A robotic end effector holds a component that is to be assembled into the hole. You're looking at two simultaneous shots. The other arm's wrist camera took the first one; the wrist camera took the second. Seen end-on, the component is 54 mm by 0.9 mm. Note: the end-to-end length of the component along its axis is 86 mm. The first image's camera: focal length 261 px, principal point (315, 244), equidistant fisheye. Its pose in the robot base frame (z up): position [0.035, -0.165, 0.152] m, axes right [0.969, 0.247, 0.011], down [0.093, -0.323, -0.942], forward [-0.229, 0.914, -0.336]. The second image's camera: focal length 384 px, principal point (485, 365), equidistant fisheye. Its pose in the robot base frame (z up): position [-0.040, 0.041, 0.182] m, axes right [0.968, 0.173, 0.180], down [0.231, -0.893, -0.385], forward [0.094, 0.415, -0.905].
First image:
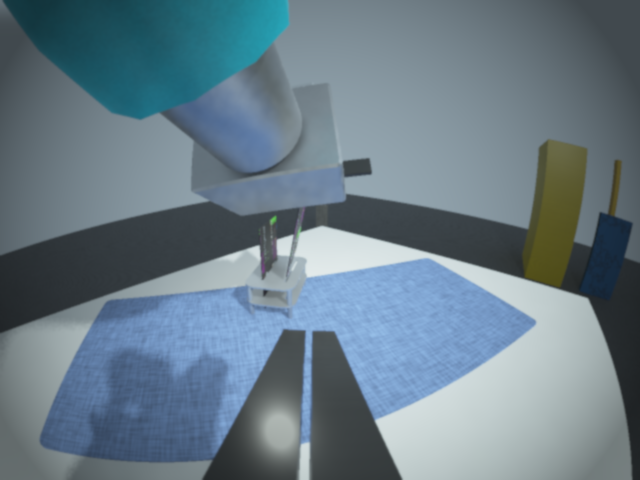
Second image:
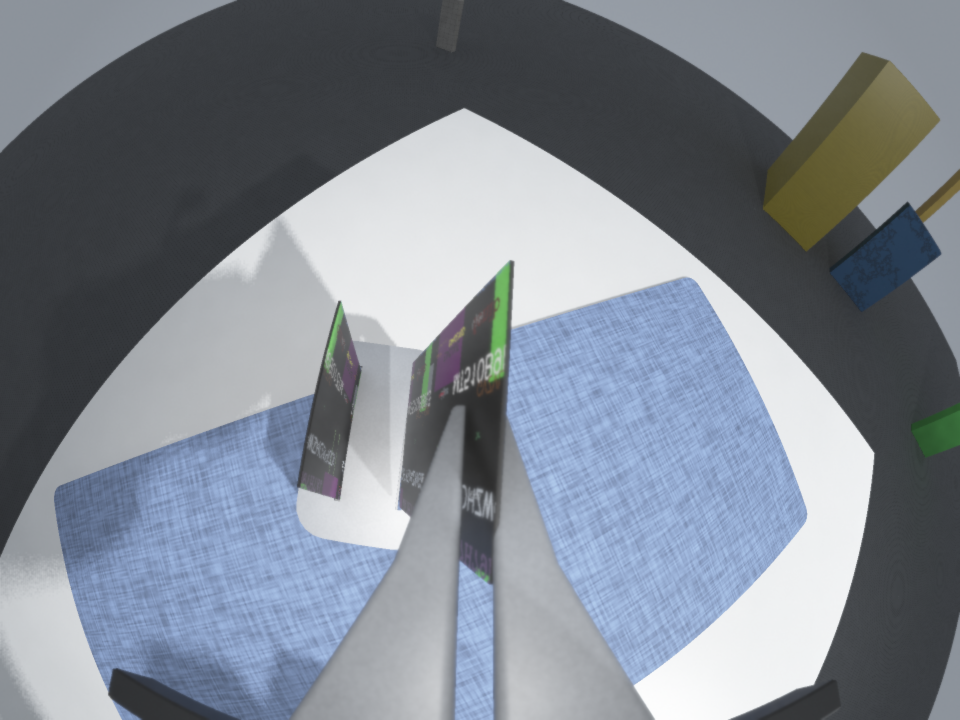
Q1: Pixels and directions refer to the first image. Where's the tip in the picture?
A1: (291, 262)
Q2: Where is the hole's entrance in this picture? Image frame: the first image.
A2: (291, 270)
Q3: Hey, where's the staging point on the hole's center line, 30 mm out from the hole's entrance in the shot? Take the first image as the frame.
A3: (291, 243)
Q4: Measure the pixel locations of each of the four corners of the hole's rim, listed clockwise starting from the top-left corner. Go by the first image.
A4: (296, 260), (298, 260), (286, 282), (284, 282)
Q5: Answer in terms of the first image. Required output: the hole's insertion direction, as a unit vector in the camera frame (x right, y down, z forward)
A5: [-0.01, 0.94, 0.34]
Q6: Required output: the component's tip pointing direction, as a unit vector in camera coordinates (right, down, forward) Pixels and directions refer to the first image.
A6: [-0.20, 0.85, 0.49]
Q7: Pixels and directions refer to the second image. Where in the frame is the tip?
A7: (406, 434)
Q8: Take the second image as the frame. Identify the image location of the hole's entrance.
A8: (406, 439)
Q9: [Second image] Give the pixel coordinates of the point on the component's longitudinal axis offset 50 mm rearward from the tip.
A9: (442, 427)
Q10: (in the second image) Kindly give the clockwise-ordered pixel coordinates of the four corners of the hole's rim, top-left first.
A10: (412, 373), (418, 373), (401, 510), (394, 509)
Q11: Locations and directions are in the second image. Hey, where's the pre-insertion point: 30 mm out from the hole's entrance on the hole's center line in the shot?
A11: (404, 419)
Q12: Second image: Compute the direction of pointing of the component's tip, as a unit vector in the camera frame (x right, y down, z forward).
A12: [-0.37, 0.20, 0.91]
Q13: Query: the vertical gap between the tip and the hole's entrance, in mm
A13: 9 mm
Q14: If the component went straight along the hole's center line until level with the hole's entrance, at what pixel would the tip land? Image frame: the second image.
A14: (406, 439)
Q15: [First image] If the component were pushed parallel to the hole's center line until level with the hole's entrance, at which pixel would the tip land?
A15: (291, 270)
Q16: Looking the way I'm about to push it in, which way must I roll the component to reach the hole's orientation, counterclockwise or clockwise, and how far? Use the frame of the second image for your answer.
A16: Clockwise, 3°.
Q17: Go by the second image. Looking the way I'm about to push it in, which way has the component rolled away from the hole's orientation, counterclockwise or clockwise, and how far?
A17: Counterclockwise, 3°.
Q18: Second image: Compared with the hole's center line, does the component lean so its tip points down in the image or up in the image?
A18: Up
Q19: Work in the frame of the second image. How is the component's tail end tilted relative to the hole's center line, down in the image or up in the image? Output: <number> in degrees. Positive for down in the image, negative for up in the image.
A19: +10
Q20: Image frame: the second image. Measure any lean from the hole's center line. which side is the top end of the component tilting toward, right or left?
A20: right
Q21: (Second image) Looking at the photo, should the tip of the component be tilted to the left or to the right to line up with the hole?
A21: To the right.
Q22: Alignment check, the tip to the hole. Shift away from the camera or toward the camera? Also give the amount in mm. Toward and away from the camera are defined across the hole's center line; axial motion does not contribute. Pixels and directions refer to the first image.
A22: 0 mm
